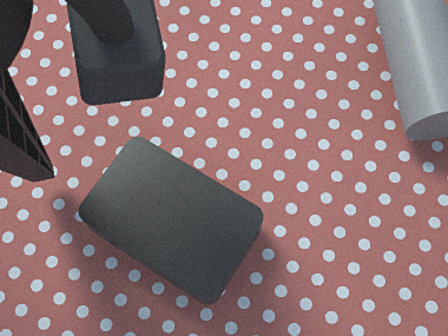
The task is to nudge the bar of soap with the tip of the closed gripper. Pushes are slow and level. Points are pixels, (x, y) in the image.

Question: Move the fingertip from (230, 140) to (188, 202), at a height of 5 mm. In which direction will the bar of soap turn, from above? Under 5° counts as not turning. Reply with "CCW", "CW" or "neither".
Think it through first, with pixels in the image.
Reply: In the image, it goes mostly down.
The center of mass is at (172, 219). Projected to the push's height, it's at (173, 223).
The push's line passes through the center of mass.
Pushing down, through the center of mass, slides it with almost no turn.
Answer: neither
